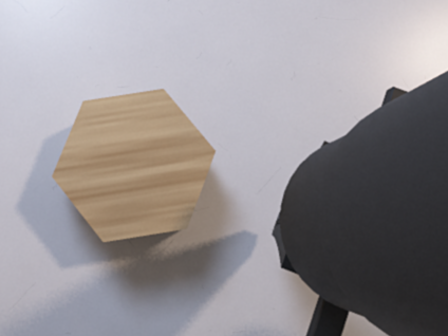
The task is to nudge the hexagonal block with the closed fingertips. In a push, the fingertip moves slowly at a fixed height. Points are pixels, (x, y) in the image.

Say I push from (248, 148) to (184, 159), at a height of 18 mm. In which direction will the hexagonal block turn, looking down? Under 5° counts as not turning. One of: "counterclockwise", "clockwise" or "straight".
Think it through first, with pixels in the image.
In the image, it goes mostly left.
The center of mass is at (135, 167).
The push's line passes through the center of mass.
Pushing left, through the center of mass, slides it with almost no turn.
Answer: straight
